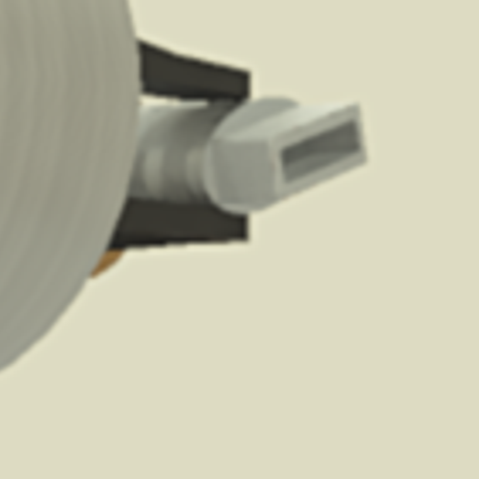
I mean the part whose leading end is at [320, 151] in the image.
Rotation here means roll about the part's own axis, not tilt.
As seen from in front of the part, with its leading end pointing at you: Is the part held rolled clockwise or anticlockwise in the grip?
Anticlockwise
